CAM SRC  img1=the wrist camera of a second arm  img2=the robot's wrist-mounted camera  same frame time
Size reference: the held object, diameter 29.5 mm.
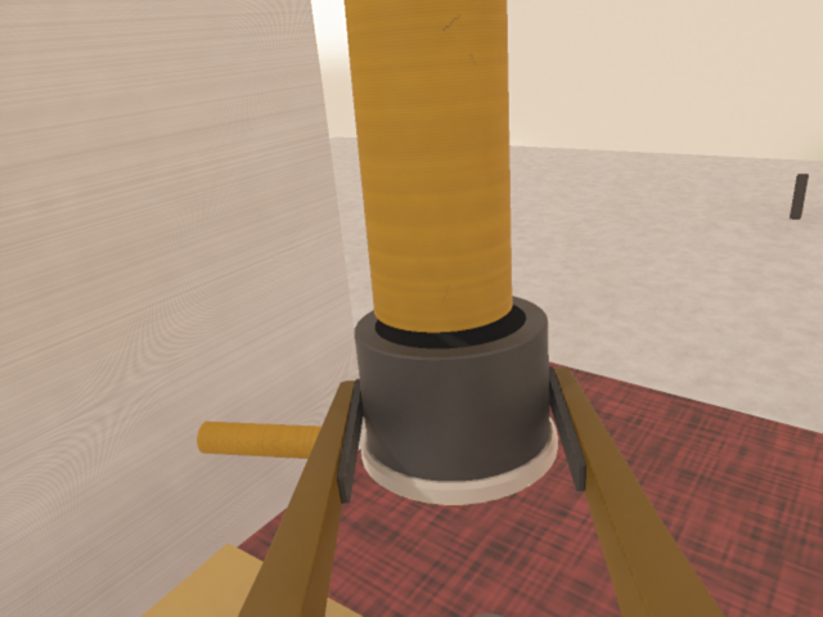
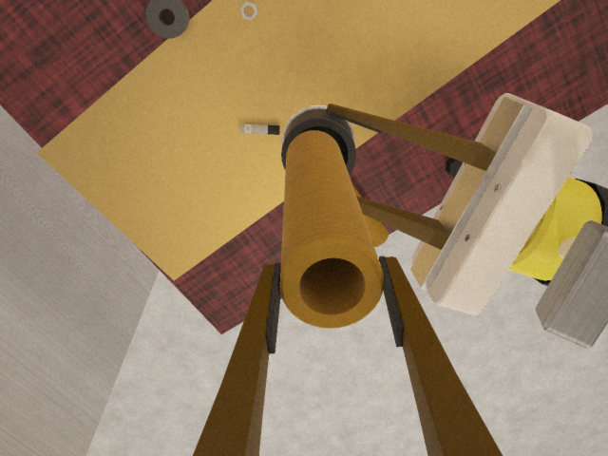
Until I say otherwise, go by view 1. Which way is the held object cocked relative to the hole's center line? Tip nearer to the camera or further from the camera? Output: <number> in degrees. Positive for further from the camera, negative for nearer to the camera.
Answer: 2

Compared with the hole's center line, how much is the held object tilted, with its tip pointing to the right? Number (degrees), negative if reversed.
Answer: -1

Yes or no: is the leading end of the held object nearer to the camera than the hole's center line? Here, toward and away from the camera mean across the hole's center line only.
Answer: no

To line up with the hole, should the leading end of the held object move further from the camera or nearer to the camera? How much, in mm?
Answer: 2.4 mm nearer
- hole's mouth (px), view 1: [449, 319]
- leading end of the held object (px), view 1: [442, 304]
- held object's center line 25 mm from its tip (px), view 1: [435, 188]
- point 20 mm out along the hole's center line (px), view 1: [443, 226]
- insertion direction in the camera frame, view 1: [0.08, 0.95, 0.31]
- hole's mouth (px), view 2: [318, 155]
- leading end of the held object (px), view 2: [313, 157]
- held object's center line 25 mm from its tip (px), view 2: [315, 171]
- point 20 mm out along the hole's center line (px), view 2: [319, 166]
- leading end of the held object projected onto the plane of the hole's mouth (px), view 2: [313, 156]
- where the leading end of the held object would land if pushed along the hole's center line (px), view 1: [443, 316]
